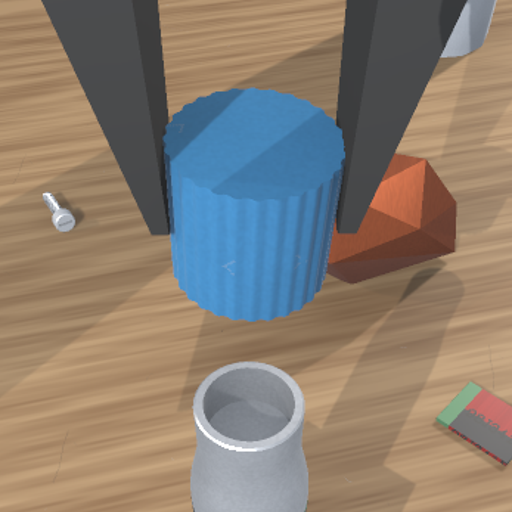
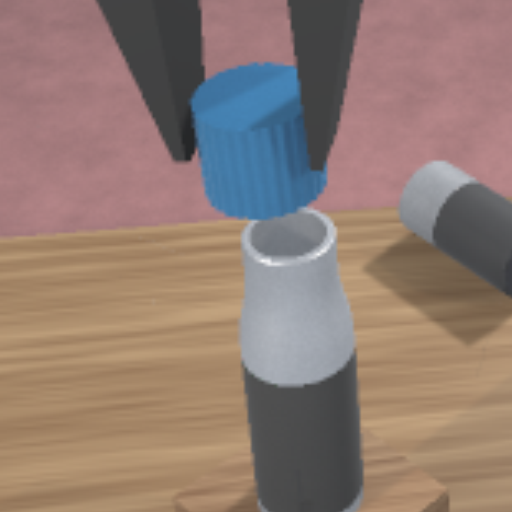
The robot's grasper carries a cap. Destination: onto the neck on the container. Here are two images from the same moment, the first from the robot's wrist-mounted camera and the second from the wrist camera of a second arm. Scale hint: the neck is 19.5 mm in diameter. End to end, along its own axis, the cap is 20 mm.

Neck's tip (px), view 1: (248, 403)
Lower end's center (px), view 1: (249, 264)
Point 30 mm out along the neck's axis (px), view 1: (247, 268)
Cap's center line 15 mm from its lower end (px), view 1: (253, 178)
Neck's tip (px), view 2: (288, 233)
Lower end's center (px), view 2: (266, 182)
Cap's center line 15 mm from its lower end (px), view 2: (257, 119)
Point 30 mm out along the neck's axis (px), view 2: (277, 114)
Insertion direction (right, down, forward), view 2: [-0.01, 0.86, 0.51]
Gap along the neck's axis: 21.0 mm
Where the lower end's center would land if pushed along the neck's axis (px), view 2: (274, 266)
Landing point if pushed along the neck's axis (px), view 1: (250, 356)
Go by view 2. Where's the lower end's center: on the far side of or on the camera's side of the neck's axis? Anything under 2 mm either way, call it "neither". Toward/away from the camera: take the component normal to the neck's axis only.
Camera's side
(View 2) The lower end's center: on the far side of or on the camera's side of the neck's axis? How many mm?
10.1 mm to the camera's side
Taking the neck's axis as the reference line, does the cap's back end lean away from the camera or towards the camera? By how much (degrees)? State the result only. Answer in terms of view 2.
0.7 deg away
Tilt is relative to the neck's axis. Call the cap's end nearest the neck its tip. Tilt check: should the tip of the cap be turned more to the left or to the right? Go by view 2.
left
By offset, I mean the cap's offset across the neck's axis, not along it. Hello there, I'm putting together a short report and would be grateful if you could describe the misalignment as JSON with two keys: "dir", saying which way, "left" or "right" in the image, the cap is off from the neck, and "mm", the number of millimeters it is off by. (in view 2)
{"dir": "left", "mm": 3.3}
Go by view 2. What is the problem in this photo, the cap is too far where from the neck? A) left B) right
A
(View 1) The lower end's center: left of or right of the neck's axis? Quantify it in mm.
0.3 mm right
